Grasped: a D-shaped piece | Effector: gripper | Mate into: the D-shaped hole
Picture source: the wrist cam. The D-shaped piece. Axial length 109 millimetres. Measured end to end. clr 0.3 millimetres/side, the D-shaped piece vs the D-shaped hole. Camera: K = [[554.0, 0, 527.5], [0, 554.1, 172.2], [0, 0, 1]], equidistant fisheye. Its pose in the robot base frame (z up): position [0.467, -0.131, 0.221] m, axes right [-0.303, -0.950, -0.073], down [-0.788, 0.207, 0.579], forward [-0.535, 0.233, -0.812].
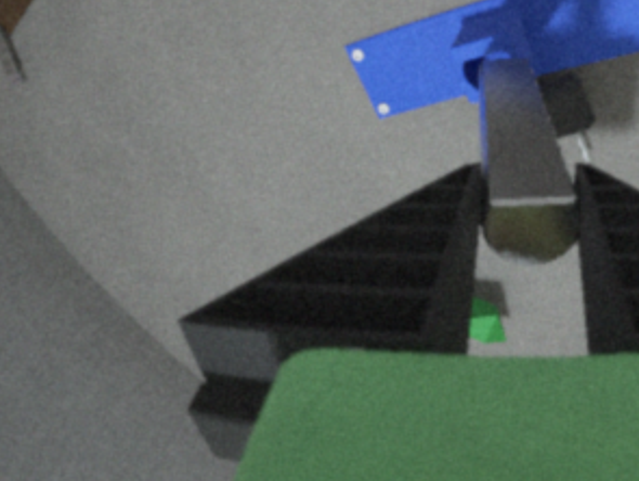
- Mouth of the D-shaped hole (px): (488, 69)
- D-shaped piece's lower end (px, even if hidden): (505, 72)
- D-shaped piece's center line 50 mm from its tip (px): (513, 119)
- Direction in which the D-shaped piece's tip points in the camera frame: [-0.09, -0.43, 0.90]
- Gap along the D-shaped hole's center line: 6 mm
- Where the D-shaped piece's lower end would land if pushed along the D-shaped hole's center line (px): (506, 66)
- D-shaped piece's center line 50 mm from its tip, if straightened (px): (486, 145)
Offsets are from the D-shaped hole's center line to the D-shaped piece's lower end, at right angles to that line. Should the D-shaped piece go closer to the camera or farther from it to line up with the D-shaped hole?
Farther
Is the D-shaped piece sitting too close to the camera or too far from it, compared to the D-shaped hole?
Too close
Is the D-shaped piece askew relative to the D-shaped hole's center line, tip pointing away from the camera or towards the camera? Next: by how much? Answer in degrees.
Away, 12°
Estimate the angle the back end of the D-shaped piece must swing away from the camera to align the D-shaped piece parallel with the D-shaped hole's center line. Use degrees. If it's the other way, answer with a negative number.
+12
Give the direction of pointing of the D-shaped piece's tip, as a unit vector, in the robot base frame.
[-0.11, 0.20, -0.97]
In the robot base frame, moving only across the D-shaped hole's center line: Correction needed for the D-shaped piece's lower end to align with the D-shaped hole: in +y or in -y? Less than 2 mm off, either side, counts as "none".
+y
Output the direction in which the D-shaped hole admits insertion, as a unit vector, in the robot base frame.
[0.00, 0.00, -1.00]
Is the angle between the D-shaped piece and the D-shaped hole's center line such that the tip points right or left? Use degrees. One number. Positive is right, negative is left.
-6
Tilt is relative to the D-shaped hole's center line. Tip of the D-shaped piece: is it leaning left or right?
Left.
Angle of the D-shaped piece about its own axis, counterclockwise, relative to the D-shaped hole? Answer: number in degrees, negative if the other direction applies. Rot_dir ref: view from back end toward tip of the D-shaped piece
-18
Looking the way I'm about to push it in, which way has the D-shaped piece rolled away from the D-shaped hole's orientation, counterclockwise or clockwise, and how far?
Clockwise, 18°.
